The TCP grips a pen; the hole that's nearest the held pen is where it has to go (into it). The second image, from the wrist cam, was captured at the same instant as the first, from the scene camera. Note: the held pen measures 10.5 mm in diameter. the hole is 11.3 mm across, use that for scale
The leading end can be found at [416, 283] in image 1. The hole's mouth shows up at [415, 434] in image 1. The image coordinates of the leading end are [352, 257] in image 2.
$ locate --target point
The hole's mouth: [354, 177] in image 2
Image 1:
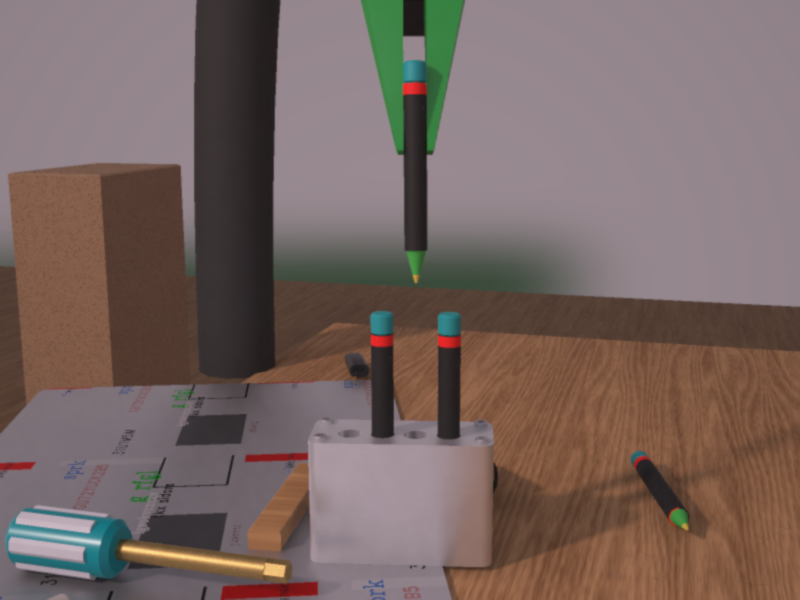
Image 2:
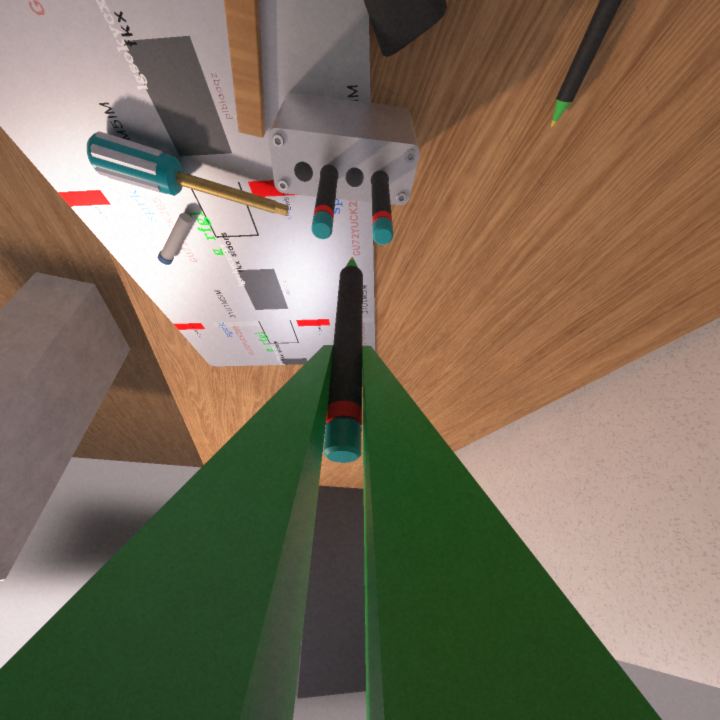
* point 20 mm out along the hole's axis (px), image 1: [415, 394]
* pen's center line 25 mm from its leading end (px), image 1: [415, 227]
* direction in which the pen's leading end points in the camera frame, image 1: [0.01, 0.99, 0.10]
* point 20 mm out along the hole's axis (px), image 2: [354, 194]
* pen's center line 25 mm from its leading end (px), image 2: [350, 290]
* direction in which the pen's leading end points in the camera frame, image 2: [0.01, -0.77, 0.64]
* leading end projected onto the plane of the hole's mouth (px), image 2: [354, 182]
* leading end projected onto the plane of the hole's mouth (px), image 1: [416, 437]
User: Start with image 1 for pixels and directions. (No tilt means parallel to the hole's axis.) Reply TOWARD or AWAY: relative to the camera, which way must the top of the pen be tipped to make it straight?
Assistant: TOWARD
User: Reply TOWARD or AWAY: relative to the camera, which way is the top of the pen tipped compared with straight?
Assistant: AWAY
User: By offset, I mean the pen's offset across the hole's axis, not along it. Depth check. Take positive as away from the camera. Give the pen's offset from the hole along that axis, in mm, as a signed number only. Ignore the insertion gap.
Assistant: -3.1
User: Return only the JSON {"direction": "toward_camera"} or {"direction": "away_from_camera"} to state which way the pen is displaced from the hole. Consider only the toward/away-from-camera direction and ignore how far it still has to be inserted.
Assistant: {"direction": "toward_camera"}
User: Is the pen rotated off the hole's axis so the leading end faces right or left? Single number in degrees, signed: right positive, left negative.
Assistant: 0
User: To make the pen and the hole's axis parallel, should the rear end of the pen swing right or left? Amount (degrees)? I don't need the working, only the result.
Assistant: 0°
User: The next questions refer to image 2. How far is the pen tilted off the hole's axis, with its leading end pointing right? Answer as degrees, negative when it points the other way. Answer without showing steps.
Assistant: 0
